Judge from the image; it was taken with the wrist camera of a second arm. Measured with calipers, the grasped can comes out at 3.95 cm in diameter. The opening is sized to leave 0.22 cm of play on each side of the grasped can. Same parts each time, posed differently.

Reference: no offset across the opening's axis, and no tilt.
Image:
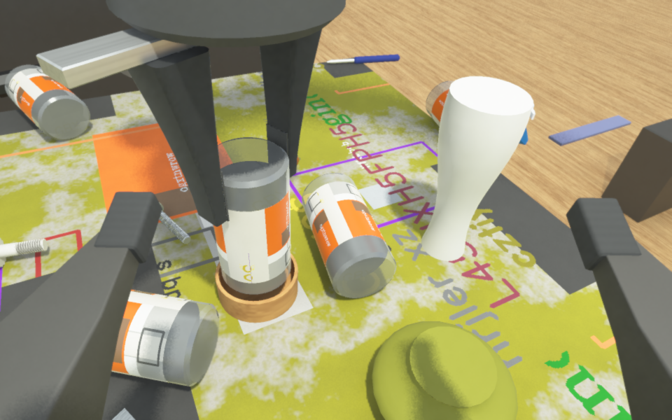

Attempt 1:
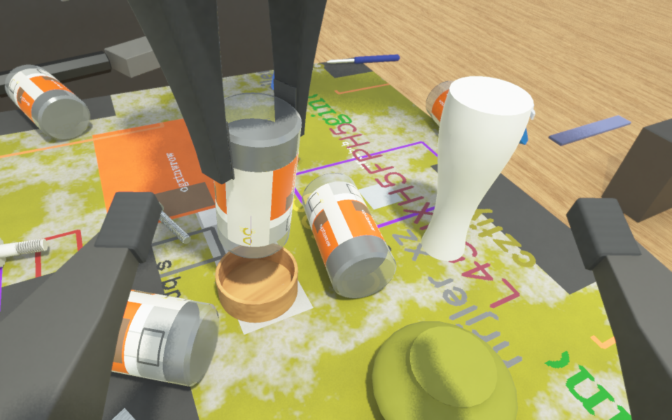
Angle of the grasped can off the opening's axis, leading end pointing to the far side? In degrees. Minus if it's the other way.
5

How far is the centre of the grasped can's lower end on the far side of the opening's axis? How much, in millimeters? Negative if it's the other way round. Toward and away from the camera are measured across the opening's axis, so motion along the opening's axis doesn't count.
8.2
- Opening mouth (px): (257, 270)
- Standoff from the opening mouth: 23.1 mm

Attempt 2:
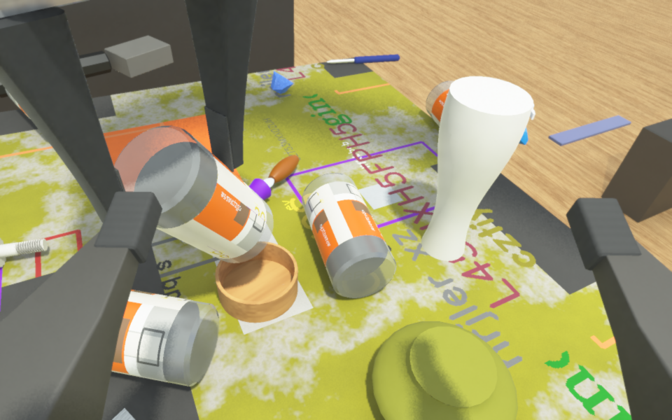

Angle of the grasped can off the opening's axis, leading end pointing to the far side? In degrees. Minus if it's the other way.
24

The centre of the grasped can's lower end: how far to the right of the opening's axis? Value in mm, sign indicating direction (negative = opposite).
-6.2

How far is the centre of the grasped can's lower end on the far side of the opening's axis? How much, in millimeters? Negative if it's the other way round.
7.3
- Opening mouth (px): (257, 270)
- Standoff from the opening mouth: 27.8 mm

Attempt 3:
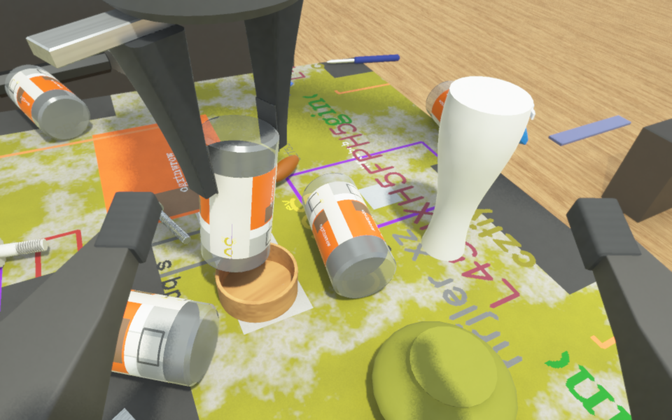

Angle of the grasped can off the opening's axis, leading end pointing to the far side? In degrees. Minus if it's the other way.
-6

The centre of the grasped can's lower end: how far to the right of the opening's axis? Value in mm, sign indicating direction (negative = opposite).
-10.7

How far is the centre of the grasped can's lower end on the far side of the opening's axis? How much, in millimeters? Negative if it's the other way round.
12.4
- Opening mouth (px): (257, 270)
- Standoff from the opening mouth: 4.9 mm
